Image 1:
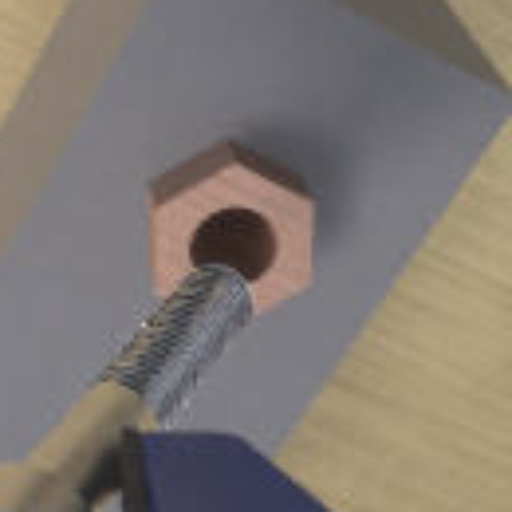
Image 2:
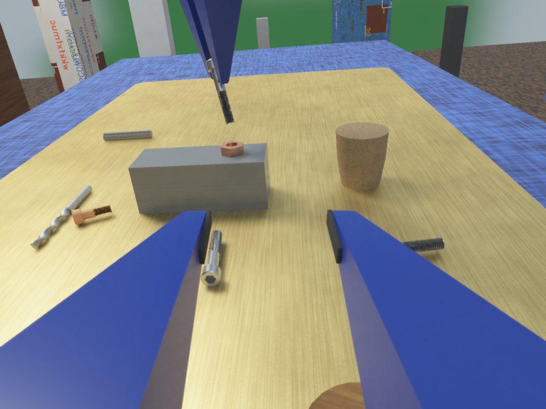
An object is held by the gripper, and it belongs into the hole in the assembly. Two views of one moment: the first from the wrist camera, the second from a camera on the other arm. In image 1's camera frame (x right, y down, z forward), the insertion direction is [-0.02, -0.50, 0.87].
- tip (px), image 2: [230, 123]
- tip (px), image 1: [219, 296]
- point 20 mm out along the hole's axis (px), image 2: [228, 112]
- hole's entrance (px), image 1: [233, 247]
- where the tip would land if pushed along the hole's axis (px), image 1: [202, 230]
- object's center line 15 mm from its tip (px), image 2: [223, 99]
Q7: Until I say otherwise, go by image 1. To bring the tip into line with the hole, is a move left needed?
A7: no
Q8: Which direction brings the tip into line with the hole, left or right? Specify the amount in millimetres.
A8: 2.1 mm right
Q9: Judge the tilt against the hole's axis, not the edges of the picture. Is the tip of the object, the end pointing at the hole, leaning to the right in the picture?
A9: Yes
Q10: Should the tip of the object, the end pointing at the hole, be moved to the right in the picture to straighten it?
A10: No
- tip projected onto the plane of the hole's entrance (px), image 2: [232, 142]
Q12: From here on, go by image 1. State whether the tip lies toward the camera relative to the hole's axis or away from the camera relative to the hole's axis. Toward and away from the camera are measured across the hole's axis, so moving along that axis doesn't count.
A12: toward
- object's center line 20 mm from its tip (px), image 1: [117, 421]
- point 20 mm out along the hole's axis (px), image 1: [266, 363]
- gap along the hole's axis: 12.2 mm
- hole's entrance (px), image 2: [231, 144]
